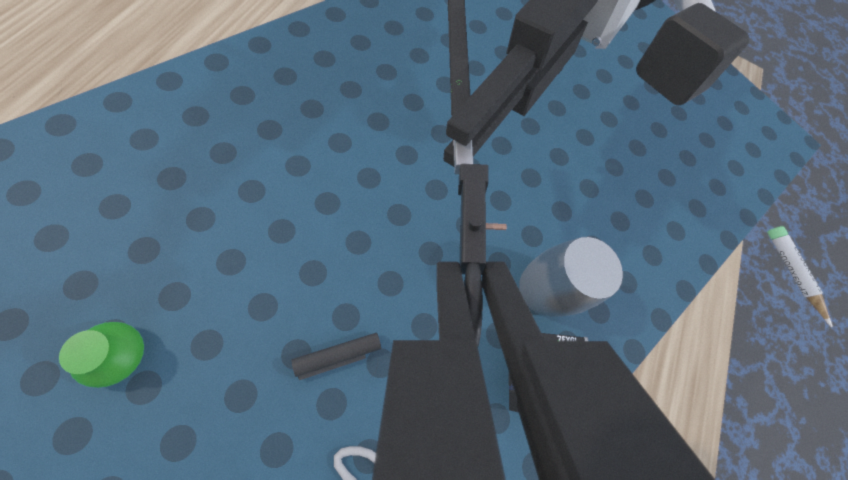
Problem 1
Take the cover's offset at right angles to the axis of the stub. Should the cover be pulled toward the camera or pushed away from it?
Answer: pulled

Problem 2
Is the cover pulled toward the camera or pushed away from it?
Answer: pushed

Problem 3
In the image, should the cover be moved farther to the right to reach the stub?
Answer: No

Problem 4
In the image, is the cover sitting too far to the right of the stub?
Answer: Yes

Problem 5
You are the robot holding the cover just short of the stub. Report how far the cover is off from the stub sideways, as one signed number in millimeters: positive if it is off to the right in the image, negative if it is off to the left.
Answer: +3.7 mm

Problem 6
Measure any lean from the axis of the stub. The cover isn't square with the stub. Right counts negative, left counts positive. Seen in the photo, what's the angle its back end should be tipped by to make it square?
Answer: -3°
